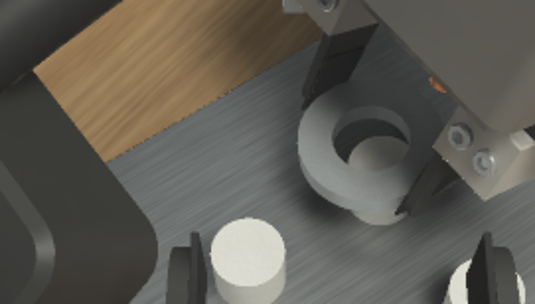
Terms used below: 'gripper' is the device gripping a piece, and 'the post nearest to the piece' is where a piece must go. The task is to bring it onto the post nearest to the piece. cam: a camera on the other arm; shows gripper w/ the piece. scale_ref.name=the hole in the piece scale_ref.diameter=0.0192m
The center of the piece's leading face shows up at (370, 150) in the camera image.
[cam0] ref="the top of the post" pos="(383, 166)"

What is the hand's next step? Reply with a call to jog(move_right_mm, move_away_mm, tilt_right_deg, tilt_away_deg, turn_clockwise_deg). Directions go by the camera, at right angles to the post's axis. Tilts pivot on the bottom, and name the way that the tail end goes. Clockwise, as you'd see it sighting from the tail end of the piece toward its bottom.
jog(3.7, -3.3, 3, -4, 0)

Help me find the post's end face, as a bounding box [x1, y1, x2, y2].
[348, 135, 419, 198]

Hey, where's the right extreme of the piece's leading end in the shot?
(443, 157)

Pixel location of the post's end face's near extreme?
(379, 198)

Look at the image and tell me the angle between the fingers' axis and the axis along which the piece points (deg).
26°

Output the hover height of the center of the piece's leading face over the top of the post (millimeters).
1.6 mm

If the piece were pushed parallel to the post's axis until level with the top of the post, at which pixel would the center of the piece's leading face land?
(370, 153)

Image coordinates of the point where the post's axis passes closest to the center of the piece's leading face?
(384, 163)
